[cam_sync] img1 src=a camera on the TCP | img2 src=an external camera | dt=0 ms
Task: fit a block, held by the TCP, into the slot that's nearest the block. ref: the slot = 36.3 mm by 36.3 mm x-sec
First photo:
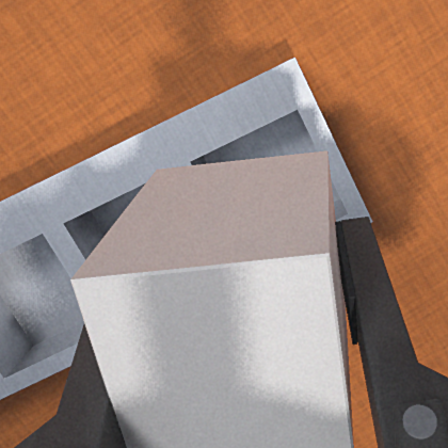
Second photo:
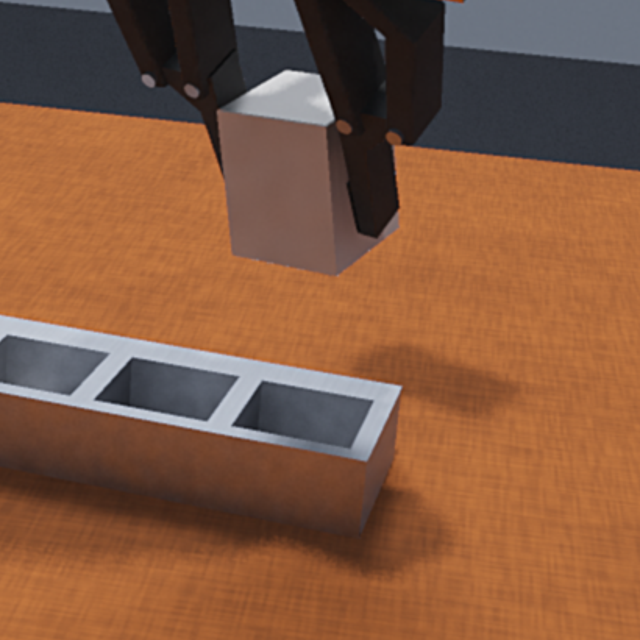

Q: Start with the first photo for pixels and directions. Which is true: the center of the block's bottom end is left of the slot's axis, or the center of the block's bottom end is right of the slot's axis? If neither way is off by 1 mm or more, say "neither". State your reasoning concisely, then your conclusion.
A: Leading end at (255, 236), slot at (270, 188)
Gap along the axis ≈ 54.2 mm
Pushed straight in, it lands at (264, 186)
Its miss has a component of 5.8 px left
Scale that way ≈ 3.25 px/mm
Offset = 5.8 / 3.25 = 1.8 mm
Answer: Left

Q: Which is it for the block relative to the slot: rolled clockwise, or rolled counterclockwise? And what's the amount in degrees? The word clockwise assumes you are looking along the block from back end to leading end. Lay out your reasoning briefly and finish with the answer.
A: Across its leading end, its midline runs from (175, 244) to (336, 227)
Matched to the slot, that would run from (185, 266) to (329, 204)
So it's rolled about 19° clockwise
Answer: 19° clockwise

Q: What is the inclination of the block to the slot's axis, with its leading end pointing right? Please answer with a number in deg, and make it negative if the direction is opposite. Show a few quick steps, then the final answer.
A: Leading end at (255, 236)
30 mm back along its center line: (236, 314)
If it were straight, that would be at (246, 286)
The difference has a component of 11.2 px left
At about 5.93 px/mm, that's 11.2 / 5.93 = 1.9 mm
Its back end leans asin(1.9 / 30) = 4° that way, so its leading end points right
Answer: +4

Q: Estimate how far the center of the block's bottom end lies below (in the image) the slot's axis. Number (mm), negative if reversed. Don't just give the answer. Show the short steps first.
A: Leading end at (255, 236), slot at (270, 188)
Gap along the axis ≈ 54.2 mm
Pushed straight in, it lands at (264, 186)
Its miss has a component of 1.8 px up in the image
Scale that way ≈ 3.17 px/mm
Offset = 1.8 / 3.17 = 0.6 mm
Answer: -0.6

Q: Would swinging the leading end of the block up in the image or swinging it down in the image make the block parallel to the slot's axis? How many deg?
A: 10° down

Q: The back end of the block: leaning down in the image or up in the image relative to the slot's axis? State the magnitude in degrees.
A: 10° down
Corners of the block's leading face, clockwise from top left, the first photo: (157, 168), (327, 150), (345, 297), (191, 312)
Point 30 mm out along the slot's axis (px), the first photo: (267, 211)
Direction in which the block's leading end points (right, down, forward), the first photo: [-0.01, -0.39, 0.92]
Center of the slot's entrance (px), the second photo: (304, 413)
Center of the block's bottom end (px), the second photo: (316, 242)
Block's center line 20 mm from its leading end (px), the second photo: (311, 179)
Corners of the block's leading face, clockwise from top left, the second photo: (231, 256), (297, 210), (399, 228), (336, 277)
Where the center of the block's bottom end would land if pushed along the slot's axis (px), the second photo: (301, 410)

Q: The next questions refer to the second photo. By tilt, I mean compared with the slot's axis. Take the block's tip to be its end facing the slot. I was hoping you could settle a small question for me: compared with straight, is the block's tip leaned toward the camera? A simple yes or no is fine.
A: No

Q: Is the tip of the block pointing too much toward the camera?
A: No
